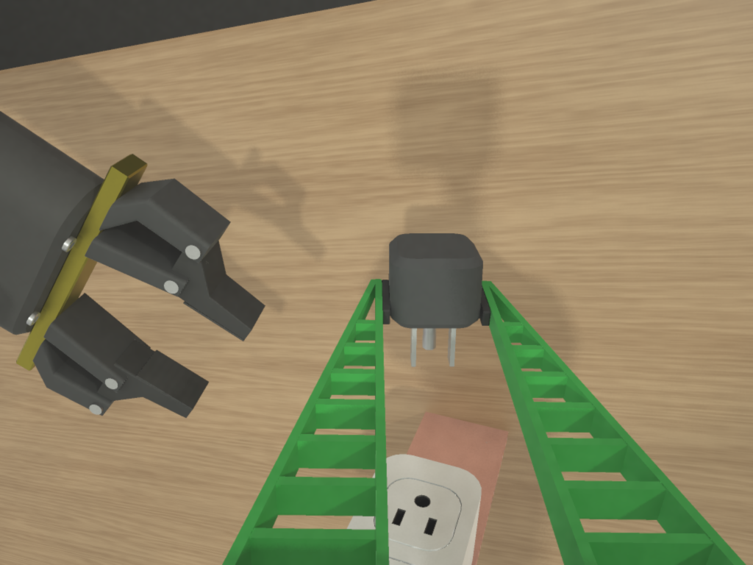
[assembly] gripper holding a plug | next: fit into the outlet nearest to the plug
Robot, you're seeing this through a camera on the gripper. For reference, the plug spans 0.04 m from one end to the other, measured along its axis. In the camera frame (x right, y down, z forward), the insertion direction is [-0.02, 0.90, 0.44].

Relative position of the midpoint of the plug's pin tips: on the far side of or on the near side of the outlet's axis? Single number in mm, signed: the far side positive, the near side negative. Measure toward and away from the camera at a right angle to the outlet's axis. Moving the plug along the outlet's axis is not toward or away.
+2.1
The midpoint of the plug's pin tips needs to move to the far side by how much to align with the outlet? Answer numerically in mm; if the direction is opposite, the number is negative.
-2.1
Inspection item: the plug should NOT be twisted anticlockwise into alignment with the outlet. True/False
True
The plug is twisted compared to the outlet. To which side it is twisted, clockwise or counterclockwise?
Counterclockwise
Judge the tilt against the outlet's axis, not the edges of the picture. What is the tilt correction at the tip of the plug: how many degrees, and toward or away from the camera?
5° away from the camera
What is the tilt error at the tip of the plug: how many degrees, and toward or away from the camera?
5° toward the camera
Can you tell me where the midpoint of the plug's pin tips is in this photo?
(430, 355)
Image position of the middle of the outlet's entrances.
(418, 511)
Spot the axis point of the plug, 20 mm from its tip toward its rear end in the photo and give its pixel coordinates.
(432, 301)
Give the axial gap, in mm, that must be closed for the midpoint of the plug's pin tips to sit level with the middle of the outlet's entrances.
71.5 mm
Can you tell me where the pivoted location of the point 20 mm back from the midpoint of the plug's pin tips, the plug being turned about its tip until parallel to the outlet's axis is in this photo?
(434, 304)
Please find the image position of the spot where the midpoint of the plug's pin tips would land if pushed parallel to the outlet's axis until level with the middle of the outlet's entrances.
(419, 507)
